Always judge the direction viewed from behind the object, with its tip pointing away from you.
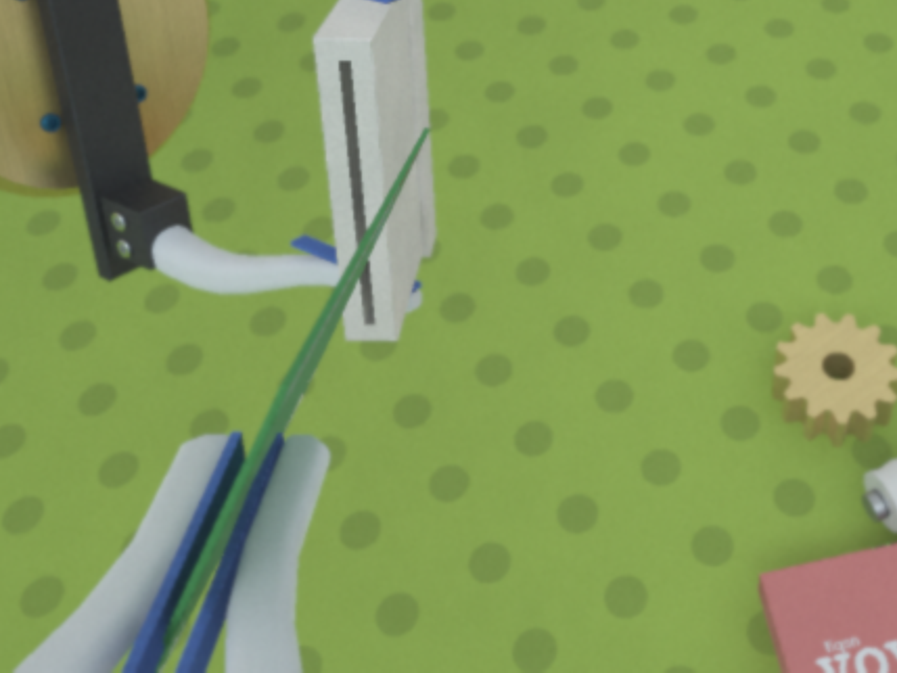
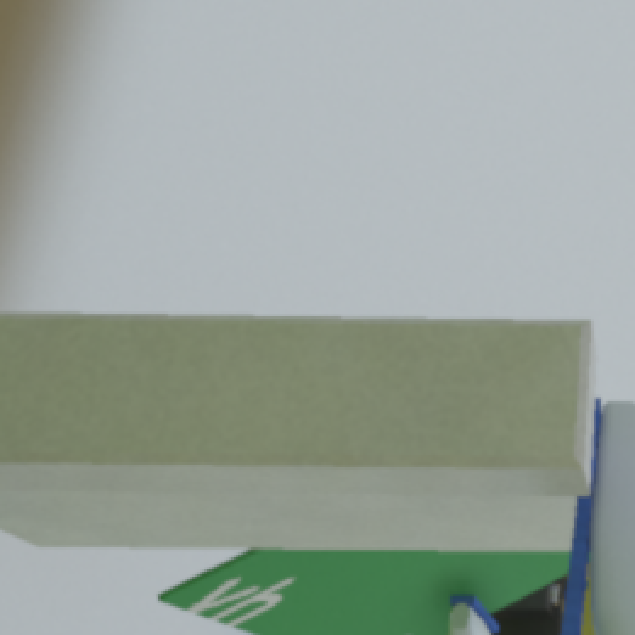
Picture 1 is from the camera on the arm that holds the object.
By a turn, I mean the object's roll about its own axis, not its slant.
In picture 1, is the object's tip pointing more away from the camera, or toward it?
Away
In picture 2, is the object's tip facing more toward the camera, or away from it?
Toward
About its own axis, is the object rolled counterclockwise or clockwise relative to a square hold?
Clockwise
